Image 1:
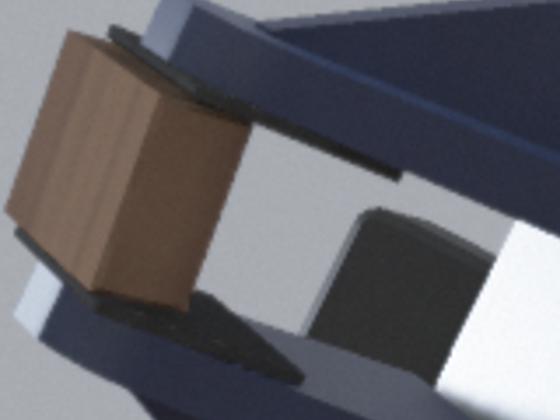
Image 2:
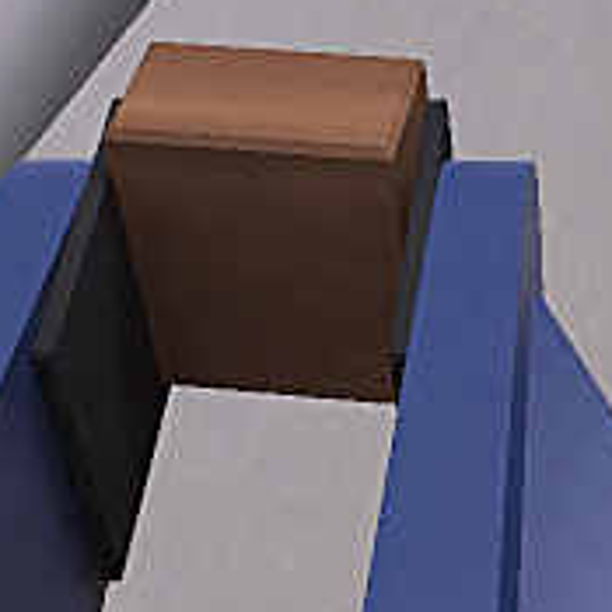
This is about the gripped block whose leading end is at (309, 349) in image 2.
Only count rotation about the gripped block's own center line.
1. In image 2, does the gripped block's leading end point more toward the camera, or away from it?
Away
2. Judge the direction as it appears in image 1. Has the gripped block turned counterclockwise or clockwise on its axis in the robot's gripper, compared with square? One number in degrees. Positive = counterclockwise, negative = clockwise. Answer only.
+6
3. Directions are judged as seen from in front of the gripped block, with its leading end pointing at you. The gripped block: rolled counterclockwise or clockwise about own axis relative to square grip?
Counterclockwise
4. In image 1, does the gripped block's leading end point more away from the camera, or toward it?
Toward
